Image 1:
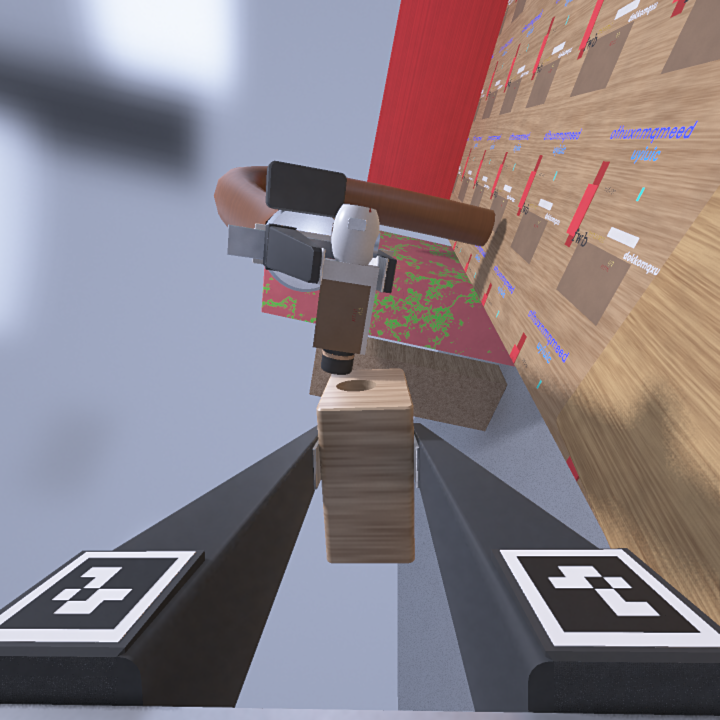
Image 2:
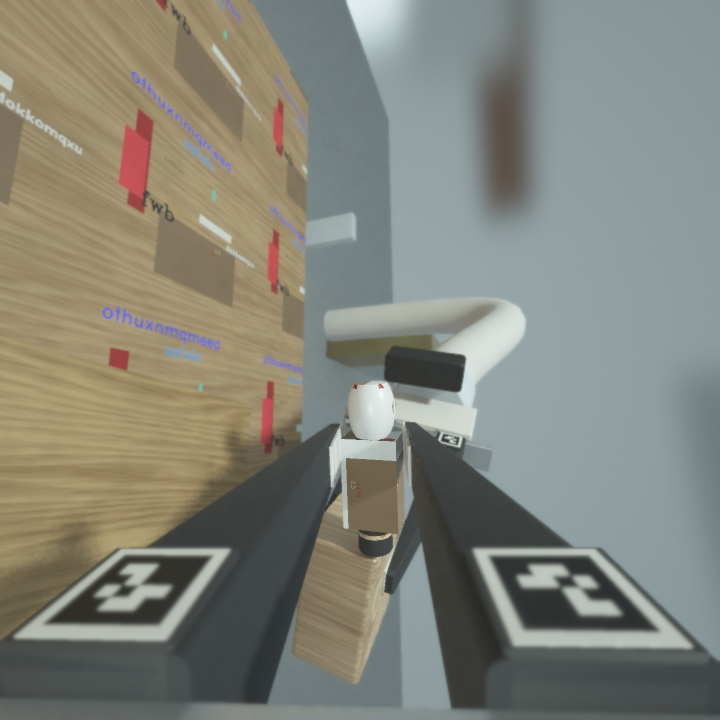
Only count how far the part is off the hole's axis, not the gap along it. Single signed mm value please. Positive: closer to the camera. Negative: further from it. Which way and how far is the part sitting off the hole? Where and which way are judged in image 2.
21

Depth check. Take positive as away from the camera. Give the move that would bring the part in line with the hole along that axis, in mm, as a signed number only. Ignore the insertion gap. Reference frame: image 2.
+21

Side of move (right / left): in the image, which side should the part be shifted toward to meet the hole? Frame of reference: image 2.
Left

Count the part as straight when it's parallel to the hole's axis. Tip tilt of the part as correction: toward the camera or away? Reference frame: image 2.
As correction, the tip should be tilted 6° away from the camera.

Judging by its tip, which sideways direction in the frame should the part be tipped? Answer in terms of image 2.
Left

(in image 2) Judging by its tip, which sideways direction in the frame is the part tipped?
Right

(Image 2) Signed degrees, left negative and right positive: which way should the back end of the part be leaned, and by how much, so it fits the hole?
+10°
